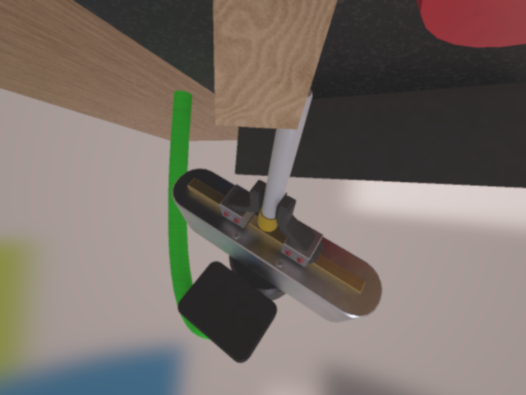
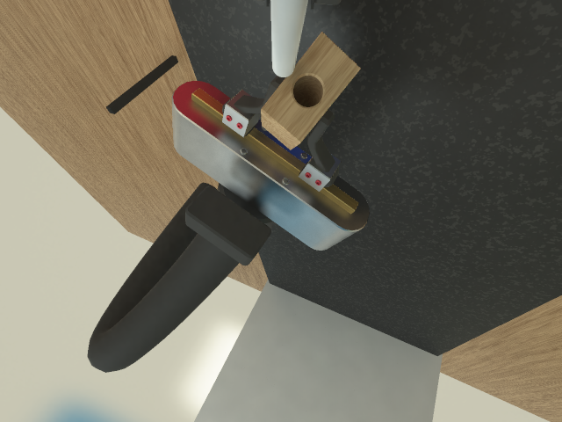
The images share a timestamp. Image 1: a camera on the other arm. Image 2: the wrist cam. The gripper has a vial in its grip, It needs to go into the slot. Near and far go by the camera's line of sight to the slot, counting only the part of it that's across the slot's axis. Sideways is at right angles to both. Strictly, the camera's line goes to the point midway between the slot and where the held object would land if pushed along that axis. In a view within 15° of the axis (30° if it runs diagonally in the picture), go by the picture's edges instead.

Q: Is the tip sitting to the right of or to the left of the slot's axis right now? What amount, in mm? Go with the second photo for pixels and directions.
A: 13.8 mm left
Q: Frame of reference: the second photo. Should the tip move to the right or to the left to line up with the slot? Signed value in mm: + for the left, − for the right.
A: -13.8
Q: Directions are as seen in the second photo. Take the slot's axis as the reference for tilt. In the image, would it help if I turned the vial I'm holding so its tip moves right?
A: No
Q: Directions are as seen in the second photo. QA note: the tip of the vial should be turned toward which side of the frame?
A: Left
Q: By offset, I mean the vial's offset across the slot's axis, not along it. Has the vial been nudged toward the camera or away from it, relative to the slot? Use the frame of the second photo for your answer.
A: Away from it
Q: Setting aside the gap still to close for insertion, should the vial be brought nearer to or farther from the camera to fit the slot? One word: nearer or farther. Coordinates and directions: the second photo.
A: nearer
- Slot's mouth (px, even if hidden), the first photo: [254, 87]
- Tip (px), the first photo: [298, 90]
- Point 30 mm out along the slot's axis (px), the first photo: [246, 152]
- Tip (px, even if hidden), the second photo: [283, 66]
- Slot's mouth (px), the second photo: [308, 90]
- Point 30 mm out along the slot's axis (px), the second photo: [322, 66]
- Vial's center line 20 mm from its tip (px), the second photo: [285, 46]
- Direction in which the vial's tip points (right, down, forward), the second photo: [-0.02, -0.15, 0.99]
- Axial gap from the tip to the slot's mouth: 0.3 mm
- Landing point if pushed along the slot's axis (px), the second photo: [283, 66]
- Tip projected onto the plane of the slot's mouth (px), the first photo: [298, 89]
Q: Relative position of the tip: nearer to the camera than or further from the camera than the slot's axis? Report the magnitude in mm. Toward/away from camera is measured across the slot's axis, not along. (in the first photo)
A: 3.7 mm further
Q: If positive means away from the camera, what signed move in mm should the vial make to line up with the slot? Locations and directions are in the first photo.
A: -3.7 mm
